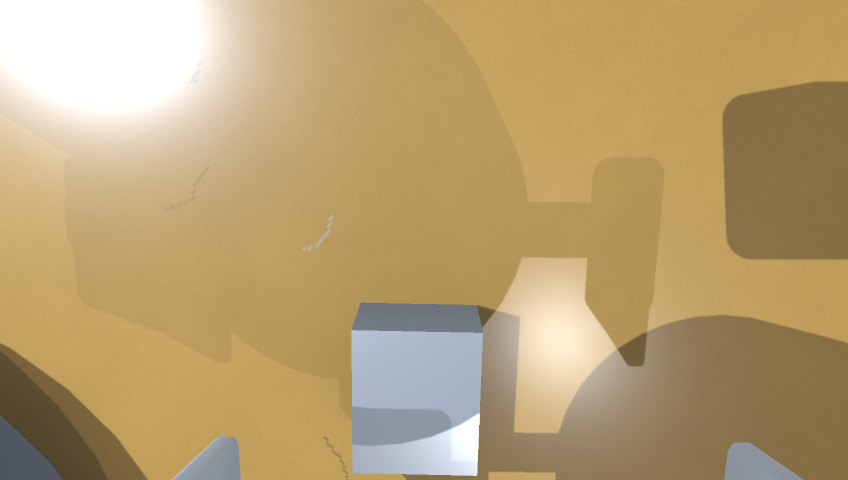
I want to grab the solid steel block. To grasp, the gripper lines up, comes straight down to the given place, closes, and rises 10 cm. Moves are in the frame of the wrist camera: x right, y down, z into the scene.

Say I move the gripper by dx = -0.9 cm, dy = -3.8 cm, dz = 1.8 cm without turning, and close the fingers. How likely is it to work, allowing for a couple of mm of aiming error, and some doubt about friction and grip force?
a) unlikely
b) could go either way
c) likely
a

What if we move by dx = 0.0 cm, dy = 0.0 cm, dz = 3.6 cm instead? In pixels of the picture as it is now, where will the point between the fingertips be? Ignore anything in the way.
(468, 424)
